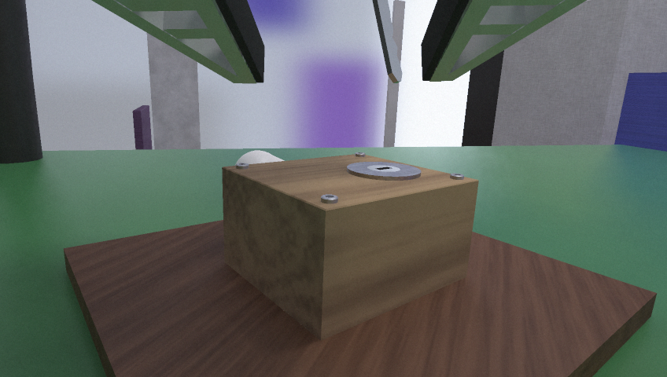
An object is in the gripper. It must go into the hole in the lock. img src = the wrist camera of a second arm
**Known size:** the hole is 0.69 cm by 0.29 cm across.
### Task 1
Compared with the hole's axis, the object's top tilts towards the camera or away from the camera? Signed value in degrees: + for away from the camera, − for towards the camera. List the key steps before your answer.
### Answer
If it were straight, the object would be seen about 91° from end-on
It's seen about 103° from end-on
Its top leans 103 - 91 = 12° away from the camera, so its tip points towards the camera
Answer: 12

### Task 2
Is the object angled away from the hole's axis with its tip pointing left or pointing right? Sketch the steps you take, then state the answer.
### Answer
Tip at [397, 82]
20 mm back along its center line: [386, 28]
If it were straight, that would be at [401, 23]
The difference has a component of 15.2 px left
At about 2.84 px/mm, that's 15.2 / 2.84 = 5.4 mm
Its top leans asin(5.4 / 20) = 16° that way, so its tip points right
Answer: Right

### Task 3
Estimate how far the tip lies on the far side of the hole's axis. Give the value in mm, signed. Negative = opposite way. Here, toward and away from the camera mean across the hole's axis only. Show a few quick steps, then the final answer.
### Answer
Tip at [397, 82], hole at [383, 168]
Gap along the axis ≈ 31.4 mm
Pushed straight in, it lands at [390, 167]
Its miss has a component of 1.5 px away from the camera
Scale that way ≈ 0.5 px/mm
Offset = 1.5 / 0.5 = 3.0 mm
Answer: 3.0
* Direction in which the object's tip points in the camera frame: [0.20, 0.98, -0.02]
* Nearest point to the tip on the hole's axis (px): [389, 81]
